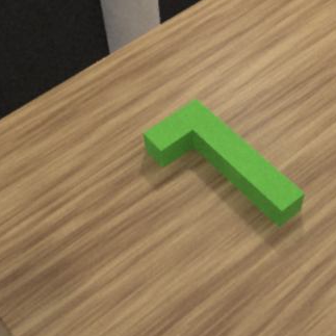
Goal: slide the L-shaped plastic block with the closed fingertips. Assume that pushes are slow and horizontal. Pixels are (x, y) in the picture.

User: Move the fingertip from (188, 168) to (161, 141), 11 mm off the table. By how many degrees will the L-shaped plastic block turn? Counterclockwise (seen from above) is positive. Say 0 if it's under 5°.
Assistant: -16
